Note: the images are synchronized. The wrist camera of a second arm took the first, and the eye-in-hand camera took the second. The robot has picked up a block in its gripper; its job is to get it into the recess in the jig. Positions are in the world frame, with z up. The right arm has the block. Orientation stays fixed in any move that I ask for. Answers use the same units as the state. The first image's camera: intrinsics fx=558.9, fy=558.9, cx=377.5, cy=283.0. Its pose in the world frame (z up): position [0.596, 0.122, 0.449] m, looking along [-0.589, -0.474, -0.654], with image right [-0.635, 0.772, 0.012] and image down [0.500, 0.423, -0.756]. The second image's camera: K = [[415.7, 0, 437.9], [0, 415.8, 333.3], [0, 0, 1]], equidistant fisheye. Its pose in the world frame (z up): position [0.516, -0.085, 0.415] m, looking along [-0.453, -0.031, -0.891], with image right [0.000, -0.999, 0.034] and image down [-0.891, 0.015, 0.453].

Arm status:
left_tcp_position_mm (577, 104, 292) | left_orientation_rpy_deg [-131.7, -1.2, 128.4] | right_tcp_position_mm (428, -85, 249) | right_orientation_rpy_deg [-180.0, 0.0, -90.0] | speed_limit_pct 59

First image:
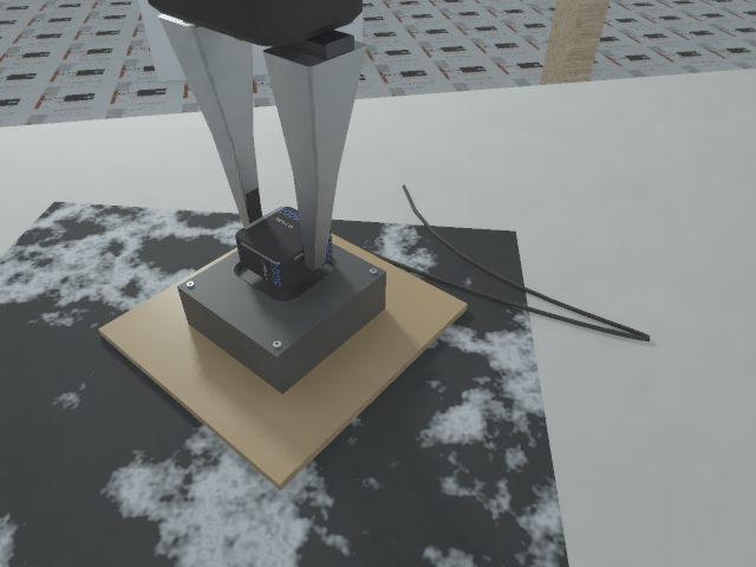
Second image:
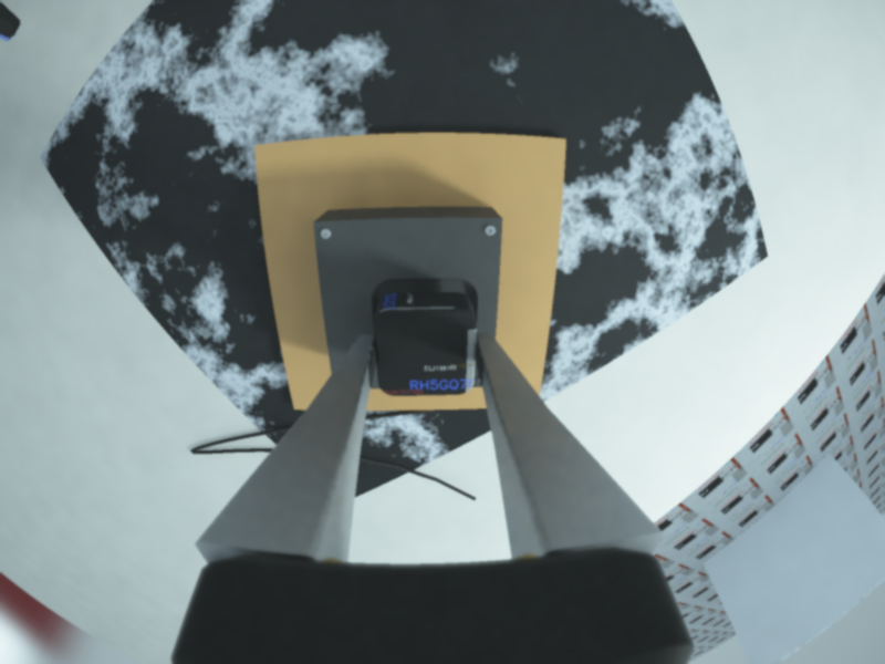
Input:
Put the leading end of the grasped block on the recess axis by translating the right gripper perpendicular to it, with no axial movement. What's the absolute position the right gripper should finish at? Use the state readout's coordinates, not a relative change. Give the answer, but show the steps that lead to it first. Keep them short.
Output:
Now at (428, -85, 249)
Move by (1, 0, 0)
x: 428 + 1 = 429
y: -85 + 0 = -85
z: 249 + 0 = 249
Final answer: (429, -85, 249)

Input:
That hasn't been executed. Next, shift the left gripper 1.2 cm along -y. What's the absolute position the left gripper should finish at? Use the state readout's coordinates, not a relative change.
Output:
(577, 92, 292)
